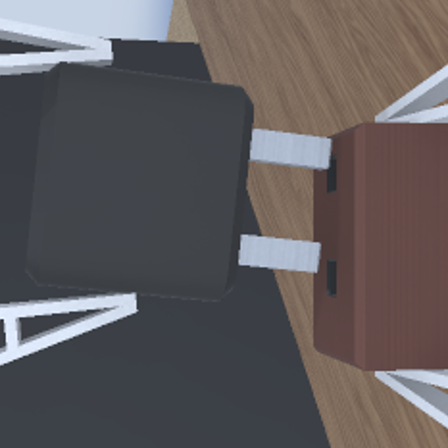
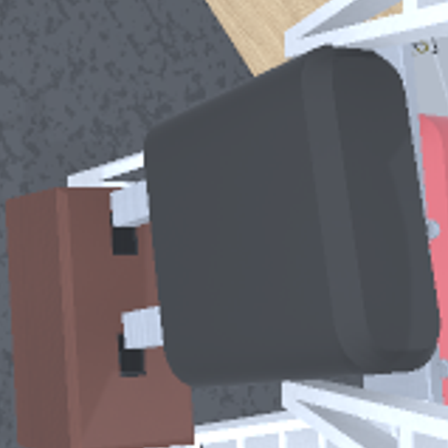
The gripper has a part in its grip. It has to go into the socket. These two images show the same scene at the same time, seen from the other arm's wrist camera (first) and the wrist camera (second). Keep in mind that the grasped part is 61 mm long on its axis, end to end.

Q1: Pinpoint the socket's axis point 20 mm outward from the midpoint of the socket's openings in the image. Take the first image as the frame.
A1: (239, 225)
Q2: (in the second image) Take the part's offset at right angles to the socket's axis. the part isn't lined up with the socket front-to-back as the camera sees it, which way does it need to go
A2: back, away from the camera
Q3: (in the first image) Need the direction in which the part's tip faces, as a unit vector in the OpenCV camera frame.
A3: [0.98, 0.10, 0.15]
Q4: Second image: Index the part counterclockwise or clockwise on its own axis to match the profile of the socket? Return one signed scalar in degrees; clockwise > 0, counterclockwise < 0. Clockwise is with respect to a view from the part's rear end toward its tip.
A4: -1.2
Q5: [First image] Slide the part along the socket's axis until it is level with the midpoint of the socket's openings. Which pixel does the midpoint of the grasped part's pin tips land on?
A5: (329, 206)
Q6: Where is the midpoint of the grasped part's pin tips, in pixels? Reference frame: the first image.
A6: (322, 206)
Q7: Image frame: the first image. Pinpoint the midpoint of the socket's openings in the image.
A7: (331, 226)
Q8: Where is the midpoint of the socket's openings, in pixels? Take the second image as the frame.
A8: (127, 294)
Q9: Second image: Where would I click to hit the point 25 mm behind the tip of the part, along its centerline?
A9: (212, 246)
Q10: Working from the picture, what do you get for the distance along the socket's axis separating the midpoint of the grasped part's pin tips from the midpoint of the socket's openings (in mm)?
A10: 2 mm
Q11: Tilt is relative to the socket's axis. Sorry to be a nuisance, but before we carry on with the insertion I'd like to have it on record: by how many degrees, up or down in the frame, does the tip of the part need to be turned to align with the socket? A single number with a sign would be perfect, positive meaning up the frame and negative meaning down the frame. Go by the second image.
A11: +5.8°
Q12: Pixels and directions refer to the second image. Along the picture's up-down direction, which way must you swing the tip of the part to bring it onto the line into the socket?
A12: Upward
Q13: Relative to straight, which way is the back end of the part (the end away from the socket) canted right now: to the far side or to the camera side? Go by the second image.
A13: Far side
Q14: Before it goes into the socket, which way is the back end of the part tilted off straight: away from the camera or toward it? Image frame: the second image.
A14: The back end is tilted 2.2° away from the camera.
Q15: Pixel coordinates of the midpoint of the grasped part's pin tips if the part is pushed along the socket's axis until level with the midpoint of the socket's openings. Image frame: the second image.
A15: (121, 270)
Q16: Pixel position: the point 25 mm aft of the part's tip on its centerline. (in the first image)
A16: (208, 192)
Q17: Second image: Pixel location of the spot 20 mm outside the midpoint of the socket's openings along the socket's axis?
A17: (193, 290)
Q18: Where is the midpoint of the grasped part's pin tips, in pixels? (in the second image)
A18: (125, 270)
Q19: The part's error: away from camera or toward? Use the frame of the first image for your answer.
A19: Away from the camera.
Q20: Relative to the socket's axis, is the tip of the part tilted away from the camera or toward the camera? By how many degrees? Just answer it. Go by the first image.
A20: Away, 1.7 degrees
